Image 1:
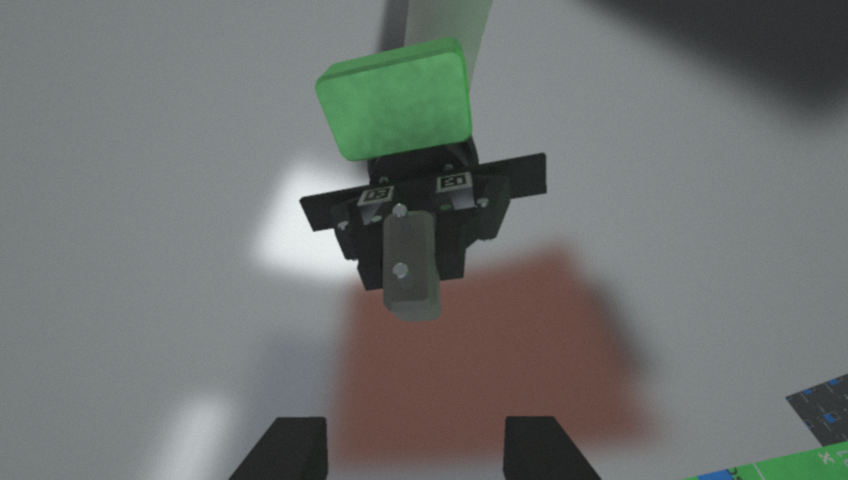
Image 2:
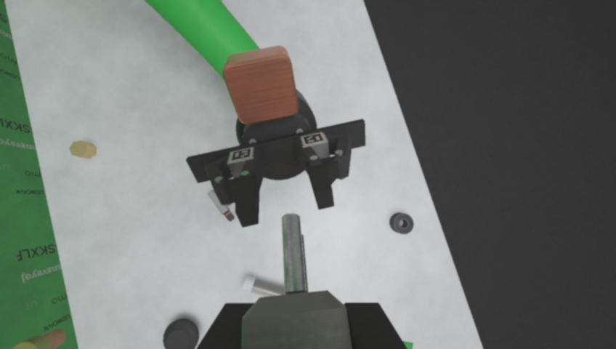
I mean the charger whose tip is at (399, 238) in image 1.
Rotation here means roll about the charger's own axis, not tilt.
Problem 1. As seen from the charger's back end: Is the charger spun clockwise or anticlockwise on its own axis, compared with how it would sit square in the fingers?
anticlockwise
